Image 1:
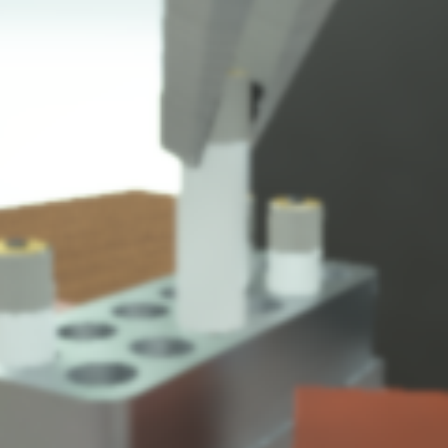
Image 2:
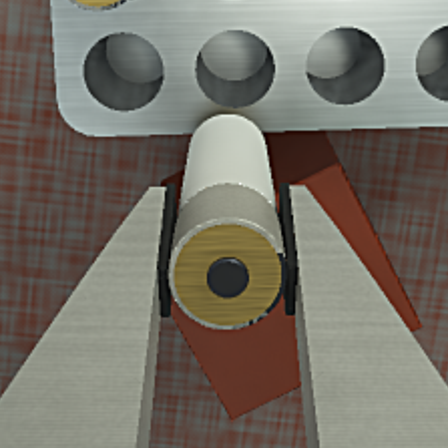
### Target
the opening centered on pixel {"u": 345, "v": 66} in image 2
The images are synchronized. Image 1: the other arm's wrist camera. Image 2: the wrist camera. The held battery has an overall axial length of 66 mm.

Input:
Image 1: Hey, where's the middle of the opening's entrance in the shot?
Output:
(212, 324)
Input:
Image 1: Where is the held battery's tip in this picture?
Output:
(210, 324)
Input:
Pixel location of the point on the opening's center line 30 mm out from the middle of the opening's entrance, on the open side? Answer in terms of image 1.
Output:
(213, 228)
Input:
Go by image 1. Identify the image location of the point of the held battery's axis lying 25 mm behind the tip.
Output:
(212, 232)
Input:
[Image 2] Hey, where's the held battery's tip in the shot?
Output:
(227, 151)
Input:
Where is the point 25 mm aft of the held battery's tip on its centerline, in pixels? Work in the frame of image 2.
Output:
(227, 186)
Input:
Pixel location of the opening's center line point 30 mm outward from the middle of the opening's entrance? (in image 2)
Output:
(367, 91)
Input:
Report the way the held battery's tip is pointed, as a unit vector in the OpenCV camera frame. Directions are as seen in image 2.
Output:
[-0.04, -0.16, 0.99]
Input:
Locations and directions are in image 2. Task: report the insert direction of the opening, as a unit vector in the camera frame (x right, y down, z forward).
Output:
[-0.04, -0.16, 0.99]
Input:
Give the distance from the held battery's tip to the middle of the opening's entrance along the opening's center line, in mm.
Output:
10
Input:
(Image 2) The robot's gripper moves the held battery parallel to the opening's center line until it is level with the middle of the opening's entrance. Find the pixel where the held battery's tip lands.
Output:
(227, 139)
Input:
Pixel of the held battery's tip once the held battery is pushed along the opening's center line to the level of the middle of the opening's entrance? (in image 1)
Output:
(210, 360)
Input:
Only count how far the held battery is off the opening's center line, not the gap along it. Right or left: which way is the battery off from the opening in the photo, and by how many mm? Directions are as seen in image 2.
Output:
Left, 29 mm
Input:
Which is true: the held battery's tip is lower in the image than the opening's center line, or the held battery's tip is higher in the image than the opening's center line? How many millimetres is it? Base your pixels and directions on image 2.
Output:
18 mm lower
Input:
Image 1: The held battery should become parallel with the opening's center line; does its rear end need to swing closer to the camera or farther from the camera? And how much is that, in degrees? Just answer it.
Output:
0°
